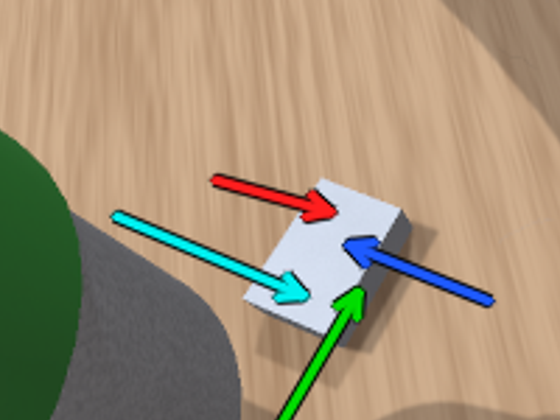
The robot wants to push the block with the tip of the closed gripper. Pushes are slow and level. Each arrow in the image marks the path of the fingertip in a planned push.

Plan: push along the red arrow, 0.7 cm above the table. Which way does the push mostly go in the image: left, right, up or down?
right

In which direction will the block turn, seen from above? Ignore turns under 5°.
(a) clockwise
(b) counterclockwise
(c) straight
a
